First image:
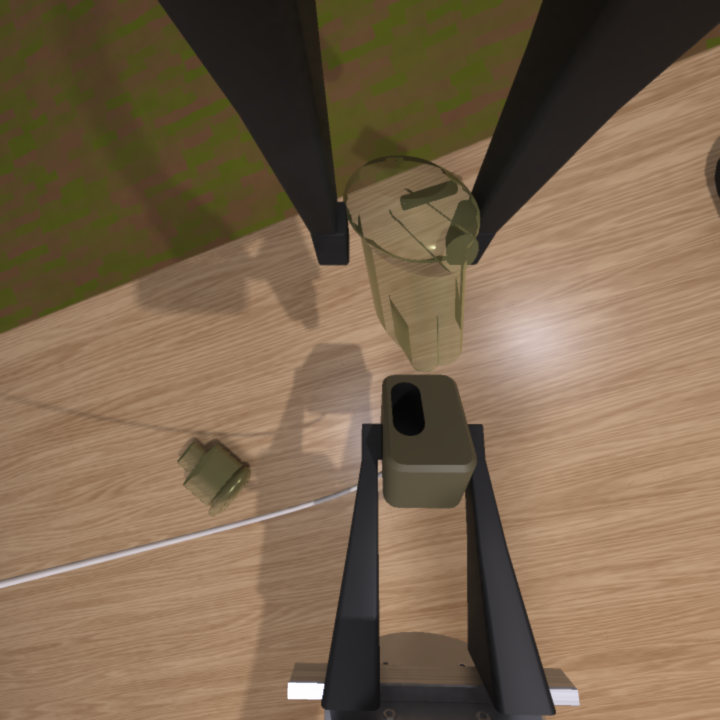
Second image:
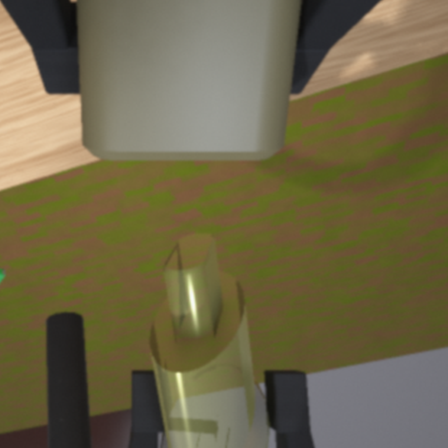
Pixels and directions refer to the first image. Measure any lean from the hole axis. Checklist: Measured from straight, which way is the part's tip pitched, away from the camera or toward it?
The tip is pitched 6° away from the camera.
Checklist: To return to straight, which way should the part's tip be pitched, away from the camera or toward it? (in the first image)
The tip should be pitched 6° toward the camera.
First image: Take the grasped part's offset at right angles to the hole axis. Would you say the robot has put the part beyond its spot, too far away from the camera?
Yes
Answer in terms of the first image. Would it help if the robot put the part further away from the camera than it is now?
No
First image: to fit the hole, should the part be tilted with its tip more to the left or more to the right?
left
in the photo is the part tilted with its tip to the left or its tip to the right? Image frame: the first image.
right
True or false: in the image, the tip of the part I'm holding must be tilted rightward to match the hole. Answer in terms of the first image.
False
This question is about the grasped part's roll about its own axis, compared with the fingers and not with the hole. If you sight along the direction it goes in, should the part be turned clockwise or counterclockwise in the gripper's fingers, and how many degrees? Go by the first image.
Clockwise, 18 degrees
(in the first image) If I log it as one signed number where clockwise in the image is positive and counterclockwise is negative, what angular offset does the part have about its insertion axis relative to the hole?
-18°
